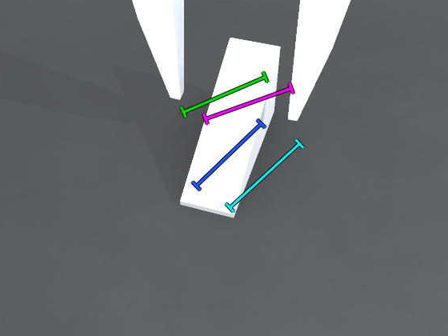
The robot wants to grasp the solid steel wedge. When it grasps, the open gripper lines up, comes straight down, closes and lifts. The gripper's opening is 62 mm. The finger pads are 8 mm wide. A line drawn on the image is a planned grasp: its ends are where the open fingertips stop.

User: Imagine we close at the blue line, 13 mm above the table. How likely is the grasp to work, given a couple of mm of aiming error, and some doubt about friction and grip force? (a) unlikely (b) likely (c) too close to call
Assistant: a
